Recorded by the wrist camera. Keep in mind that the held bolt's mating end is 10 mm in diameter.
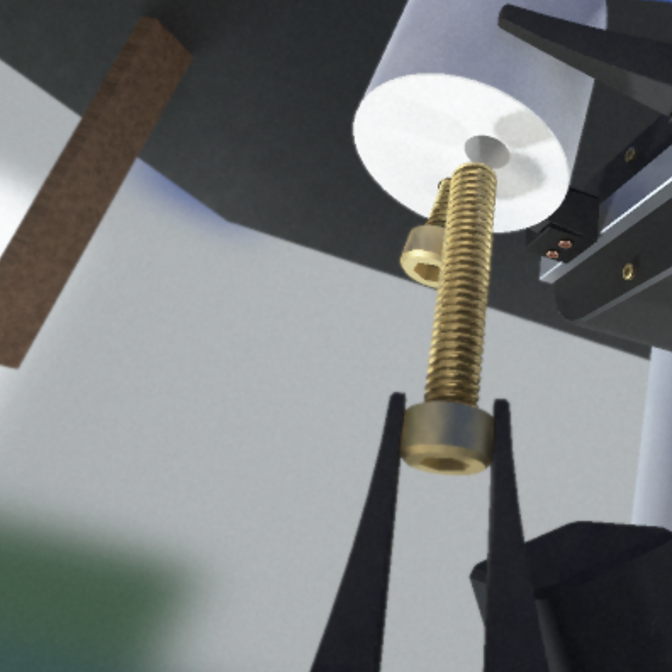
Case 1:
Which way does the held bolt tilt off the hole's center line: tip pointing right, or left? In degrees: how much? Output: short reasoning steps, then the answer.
Tip at (474, 176)
50 mm back along its center line: (452, 392)
If it were straight, that would be at (404, 389)
The difference has a component of 45.8 px right
At about 5.61 px/mm, that's 45.8 / 5.61 = 8.2 mm
Its tail end leans asin(8.2 / 50) = 9° that way, so its tip points left
=> 9° left

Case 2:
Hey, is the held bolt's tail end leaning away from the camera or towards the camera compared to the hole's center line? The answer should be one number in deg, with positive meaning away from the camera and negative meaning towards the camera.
-5

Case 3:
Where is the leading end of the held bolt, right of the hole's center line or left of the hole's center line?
Left

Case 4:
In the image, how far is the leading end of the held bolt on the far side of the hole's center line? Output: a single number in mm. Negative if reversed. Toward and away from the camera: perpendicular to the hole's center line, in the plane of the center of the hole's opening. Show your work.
Tip at (474, 176), hole at (486, 152)
Gap along the axis ≈ 9.7 mm
Pushed straight in, it lands at (485, 143)
Its miss has a component of 8.5 px towards the camera
Scale that way ≈ 3.03 px/mm
Offset = 8.5 / 3.03 = 2.8 mm
=> -2.8
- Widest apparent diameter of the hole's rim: 47 px
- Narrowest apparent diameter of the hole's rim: 32 px
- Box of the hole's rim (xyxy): [464, 135, 509, 169]
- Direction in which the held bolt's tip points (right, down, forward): [0.08, -0.88, 0.47]
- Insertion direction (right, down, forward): [0.26, -0.87, 0.41]
